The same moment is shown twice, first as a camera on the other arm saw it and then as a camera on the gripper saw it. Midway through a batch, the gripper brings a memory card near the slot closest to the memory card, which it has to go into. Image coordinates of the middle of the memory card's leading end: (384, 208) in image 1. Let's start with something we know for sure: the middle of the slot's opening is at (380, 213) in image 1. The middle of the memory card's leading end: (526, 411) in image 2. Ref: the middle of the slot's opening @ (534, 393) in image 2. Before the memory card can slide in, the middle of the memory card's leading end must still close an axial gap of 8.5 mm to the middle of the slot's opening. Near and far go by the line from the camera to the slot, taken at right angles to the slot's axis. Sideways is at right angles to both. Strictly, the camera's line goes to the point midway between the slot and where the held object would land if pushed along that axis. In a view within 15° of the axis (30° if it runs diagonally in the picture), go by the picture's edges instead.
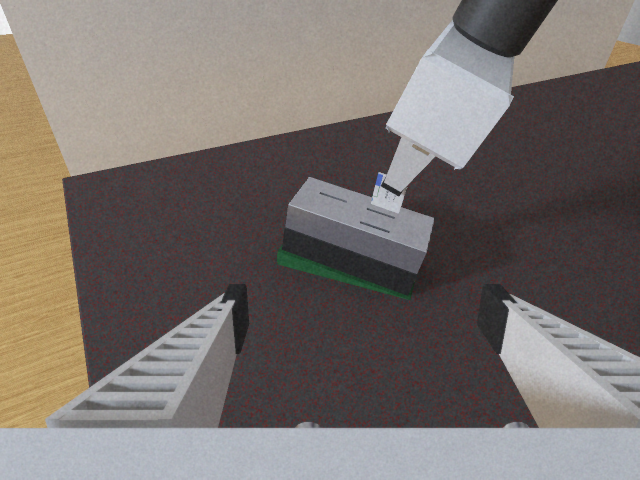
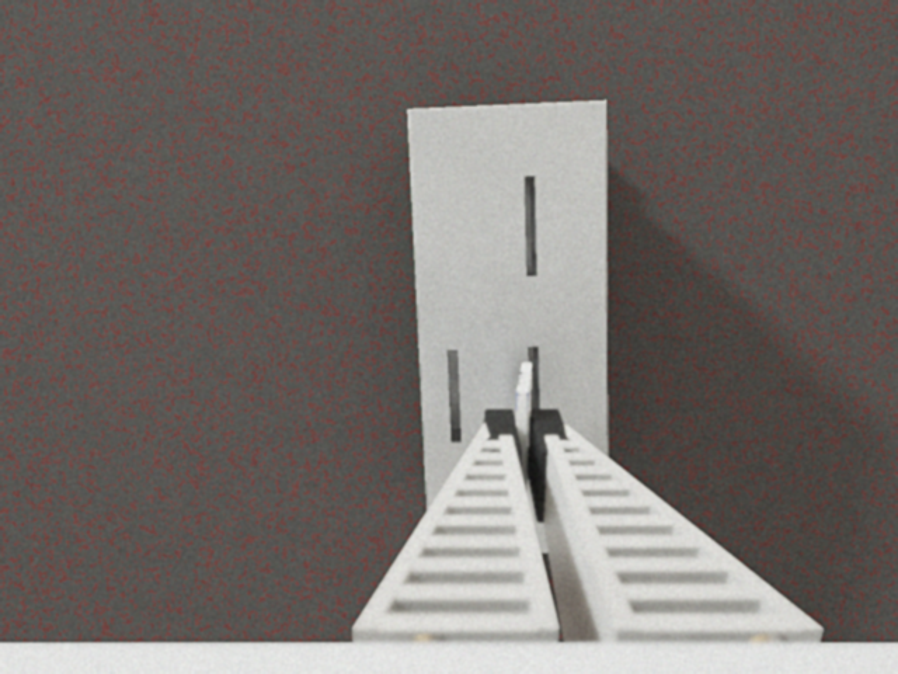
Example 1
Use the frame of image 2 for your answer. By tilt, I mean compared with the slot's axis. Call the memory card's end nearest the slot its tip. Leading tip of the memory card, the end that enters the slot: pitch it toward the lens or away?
Toward the lens
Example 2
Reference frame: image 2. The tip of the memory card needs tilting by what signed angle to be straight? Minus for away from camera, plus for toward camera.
+4°
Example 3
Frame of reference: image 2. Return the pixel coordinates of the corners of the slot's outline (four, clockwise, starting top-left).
(527, 346), (538, 346), (540, 439), (529, 440)
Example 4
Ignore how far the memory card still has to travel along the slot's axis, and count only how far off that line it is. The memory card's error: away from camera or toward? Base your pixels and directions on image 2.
Away from the camera.
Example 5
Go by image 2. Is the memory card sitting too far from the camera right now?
Yes
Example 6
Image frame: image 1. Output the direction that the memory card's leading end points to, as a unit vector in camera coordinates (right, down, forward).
[-0.09, 0.66, 0.74]
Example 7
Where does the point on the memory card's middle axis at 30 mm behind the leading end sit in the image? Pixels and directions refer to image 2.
(521, 447)
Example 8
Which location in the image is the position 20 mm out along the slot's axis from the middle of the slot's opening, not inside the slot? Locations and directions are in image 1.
(386, 193)
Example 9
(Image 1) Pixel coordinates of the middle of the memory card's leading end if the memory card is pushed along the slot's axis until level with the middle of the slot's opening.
(382, 216)
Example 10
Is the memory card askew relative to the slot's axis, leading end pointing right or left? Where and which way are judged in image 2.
Right
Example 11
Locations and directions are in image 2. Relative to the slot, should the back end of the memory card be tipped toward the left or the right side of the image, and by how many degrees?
Toward the right side, 7 degrees
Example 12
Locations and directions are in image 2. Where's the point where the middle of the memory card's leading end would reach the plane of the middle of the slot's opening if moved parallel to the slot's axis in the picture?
(522, 402)
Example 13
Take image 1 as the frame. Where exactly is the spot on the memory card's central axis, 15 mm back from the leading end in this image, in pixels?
(388, 194)
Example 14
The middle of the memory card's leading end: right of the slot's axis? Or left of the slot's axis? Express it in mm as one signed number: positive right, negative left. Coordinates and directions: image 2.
-3.7
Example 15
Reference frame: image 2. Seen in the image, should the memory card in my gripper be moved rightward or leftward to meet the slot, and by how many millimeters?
Rightward, 3.7 mm
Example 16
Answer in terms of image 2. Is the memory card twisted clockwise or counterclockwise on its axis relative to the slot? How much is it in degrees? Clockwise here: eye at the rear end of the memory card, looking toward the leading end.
Clockwise, 2°
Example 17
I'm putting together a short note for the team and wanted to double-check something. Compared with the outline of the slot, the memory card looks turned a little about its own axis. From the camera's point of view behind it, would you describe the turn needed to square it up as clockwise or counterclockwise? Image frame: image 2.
Counterclockwise
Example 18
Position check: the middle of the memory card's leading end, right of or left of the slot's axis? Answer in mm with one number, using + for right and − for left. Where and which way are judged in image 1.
2.1
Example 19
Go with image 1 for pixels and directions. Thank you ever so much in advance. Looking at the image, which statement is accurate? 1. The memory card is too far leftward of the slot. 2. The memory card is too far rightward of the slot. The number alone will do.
2
